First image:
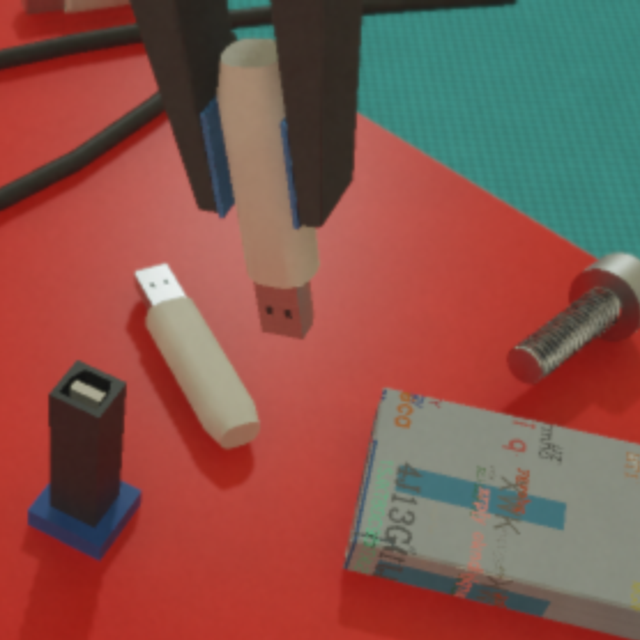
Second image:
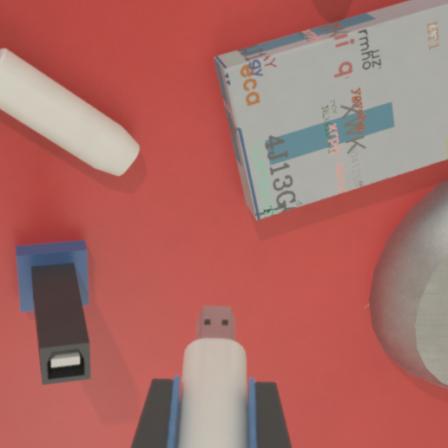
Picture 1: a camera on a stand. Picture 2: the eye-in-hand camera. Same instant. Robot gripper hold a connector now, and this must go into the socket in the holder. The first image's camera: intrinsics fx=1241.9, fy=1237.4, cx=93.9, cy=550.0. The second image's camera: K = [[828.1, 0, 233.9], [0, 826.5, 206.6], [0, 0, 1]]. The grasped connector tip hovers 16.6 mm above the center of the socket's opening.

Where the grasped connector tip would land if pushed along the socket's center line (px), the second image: (198, 278)
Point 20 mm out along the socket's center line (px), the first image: (89, 311)
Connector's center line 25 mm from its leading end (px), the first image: (274, 206)
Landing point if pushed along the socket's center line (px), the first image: (277, 385)

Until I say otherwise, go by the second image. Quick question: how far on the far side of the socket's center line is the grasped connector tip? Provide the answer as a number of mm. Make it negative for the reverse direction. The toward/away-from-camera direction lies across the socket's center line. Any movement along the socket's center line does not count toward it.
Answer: -12

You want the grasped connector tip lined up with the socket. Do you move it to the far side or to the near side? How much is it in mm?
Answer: 12 mm to the far side
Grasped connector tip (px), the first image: (291, 323)

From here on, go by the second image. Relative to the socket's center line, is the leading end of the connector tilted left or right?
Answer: Right

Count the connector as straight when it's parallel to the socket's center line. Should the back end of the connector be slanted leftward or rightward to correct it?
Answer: It should be slanted rightward.
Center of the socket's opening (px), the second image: (65, 364)
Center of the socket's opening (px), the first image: (87, 388)
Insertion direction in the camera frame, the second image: [-0.26, -0.45, 0.85]
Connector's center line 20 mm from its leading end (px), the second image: (214, 384)
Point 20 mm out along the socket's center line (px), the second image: (74, 423)
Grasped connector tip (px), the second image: (216, 319)
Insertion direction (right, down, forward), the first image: [-0.02, 0.56, 0.83]

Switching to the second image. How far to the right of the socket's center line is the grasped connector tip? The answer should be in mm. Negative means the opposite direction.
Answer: 34

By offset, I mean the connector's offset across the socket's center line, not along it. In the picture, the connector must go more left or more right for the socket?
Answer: More left

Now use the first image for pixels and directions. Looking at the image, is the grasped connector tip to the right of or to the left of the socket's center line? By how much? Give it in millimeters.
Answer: 35 mm right

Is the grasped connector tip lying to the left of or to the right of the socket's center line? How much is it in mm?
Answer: 35 mm right
